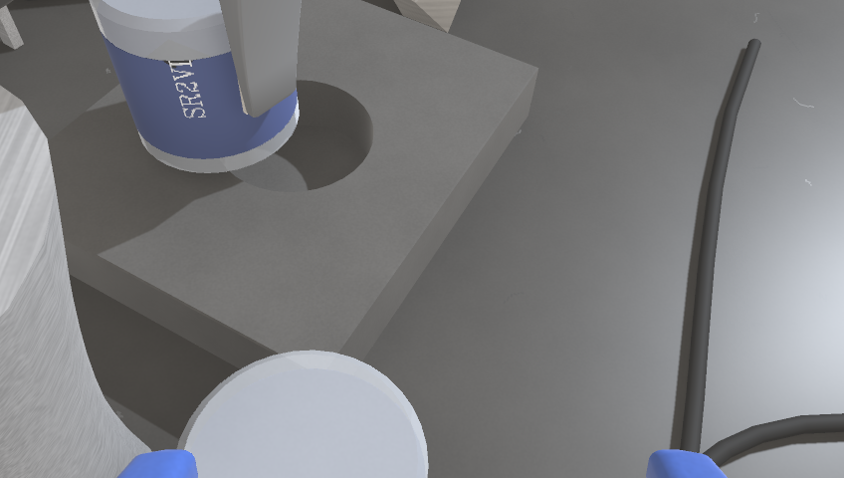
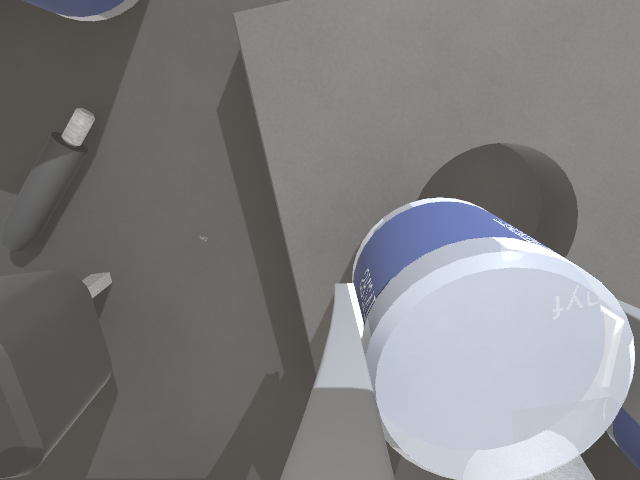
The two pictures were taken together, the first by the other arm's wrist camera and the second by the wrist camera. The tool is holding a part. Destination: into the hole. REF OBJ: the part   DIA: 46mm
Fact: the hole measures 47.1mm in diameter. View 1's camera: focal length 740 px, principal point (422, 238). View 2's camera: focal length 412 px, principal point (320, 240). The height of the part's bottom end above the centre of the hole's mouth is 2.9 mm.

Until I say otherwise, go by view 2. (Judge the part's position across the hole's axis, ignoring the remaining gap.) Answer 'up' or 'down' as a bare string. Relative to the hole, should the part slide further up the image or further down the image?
up

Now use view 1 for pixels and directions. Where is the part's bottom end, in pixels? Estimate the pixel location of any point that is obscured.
(221, 121)

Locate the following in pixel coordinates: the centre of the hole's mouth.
(294, 132)

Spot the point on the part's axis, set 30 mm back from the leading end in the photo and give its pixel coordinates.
(199, 35)

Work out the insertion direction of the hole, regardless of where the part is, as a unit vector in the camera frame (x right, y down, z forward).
[-0.05, 0.61, 0.79]

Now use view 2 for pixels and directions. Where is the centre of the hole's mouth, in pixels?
(493, 228)

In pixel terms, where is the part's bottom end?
(432, 276)

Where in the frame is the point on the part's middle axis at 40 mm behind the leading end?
(480, 353)

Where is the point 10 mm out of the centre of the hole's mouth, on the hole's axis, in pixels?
(509, 238)

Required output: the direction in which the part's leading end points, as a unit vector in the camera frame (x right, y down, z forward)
[0.03, -0.28, 0.96]

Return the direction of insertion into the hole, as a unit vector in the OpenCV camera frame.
[0.00, -0.28, 0.96]

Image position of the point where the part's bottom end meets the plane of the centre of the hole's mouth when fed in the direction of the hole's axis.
(430, 272)

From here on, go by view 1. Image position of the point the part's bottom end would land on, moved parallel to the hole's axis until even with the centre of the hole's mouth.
(222, 128)

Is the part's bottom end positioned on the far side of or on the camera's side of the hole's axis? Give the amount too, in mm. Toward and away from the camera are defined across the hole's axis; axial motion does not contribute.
Far side, 5.9 mm
